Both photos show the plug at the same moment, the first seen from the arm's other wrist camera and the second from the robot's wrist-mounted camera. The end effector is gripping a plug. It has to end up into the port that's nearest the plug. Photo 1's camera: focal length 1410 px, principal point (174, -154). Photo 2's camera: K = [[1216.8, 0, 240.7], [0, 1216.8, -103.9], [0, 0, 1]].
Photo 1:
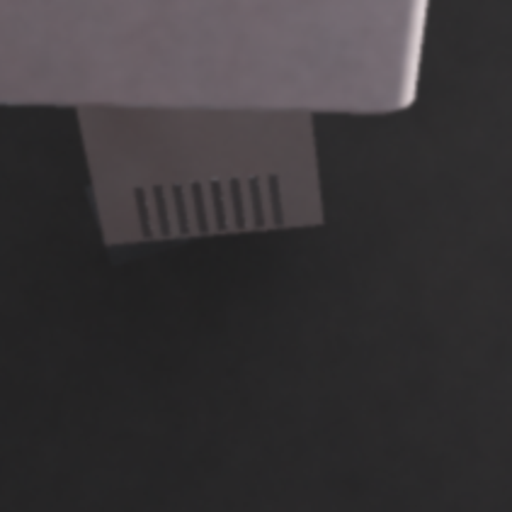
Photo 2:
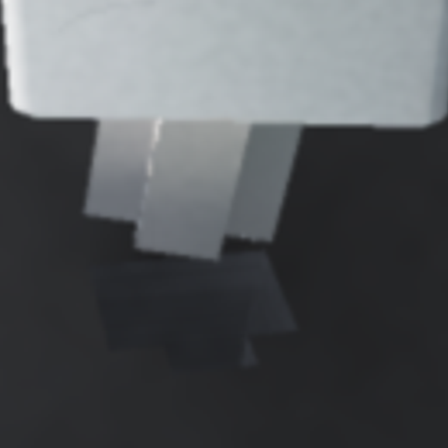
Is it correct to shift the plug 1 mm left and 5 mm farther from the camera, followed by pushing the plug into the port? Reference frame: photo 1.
No. Roll the plug 17° counterclockwise, as seen from its tail end. Then make that move, and guide it straight in.
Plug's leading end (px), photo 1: (213, 194)
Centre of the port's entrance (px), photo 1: (193, 195)
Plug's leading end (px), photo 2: (180, 193)
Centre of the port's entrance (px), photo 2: (191, 297)
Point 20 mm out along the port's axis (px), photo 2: (248, 30)
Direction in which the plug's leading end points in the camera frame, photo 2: [-0.18, 0.86, 0.47]
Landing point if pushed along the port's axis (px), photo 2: (170, 243)
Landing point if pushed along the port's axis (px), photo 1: (221, 250)
